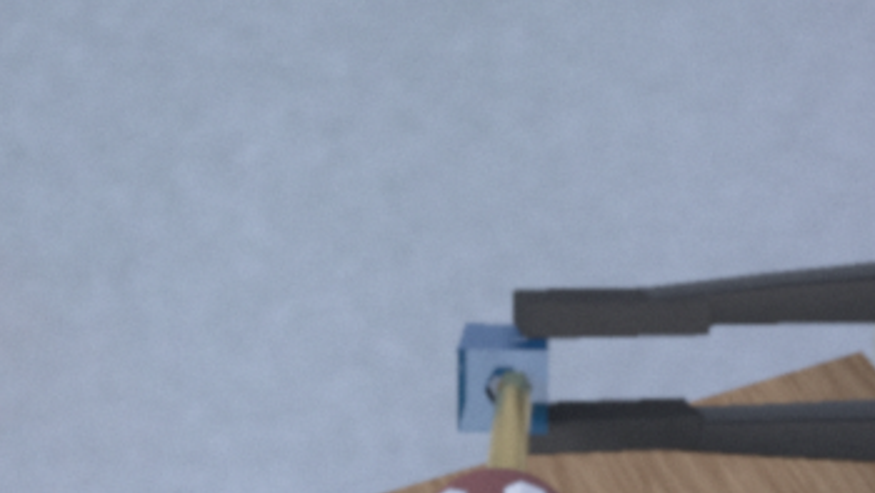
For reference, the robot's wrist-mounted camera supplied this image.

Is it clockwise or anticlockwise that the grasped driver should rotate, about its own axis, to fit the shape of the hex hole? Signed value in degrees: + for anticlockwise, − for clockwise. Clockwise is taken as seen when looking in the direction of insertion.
0.0

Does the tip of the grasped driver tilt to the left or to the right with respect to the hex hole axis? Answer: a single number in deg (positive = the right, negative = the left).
0.1

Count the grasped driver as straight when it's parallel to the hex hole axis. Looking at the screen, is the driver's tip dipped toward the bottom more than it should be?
No

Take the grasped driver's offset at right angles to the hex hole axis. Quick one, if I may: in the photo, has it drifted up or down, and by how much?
Up, 1.5 mm

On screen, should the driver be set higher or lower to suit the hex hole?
lower

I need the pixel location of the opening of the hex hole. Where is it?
(502, 392)

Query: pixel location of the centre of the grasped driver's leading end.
(514, 385)

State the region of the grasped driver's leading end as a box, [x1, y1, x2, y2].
[500, 372, 528, 397]

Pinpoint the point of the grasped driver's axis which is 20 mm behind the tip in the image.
(511, 421)

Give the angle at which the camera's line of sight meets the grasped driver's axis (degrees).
19.4

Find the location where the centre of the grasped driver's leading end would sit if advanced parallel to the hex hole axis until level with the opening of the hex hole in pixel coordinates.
(514, 384)

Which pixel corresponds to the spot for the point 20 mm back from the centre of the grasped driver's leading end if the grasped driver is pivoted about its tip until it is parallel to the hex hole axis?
(511, 412)

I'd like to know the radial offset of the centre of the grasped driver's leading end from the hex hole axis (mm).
2.8
